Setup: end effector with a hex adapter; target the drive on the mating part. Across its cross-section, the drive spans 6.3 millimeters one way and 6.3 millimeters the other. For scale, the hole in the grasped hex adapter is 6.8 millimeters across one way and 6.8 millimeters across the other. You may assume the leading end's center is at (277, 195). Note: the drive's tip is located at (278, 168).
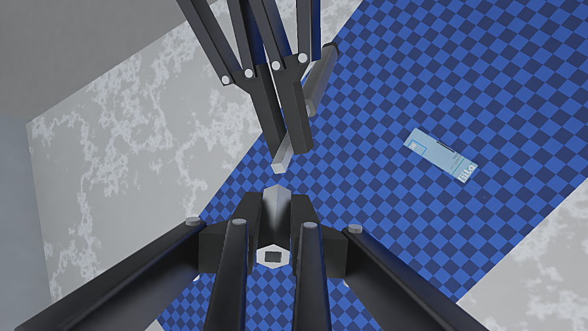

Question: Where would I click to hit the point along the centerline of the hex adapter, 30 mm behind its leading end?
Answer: (274, 242)

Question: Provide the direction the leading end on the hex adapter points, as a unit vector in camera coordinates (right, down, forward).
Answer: [0.01, -0.59, 0.81]

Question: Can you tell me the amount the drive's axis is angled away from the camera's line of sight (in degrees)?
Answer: 42°

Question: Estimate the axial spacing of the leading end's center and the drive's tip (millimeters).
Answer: 18.0 mm

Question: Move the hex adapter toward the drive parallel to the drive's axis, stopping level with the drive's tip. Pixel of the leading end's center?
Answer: (286, 172)

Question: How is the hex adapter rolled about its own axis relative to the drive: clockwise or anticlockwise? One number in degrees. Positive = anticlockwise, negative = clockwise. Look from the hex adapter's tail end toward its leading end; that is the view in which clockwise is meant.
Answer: -25

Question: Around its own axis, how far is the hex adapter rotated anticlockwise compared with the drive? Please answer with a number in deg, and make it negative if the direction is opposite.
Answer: -25

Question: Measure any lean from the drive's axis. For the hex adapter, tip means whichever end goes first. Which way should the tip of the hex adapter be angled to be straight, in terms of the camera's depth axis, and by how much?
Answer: Toward the camera, 7°

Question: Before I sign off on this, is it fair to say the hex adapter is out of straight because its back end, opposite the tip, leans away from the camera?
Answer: No

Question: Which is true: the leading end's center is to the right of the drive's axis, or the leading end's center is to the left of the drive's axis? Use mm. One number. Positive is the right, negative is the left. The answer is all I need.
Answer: +5.0

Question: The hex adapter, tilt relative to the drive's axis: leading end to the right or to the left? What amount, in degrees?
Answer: left, 12°
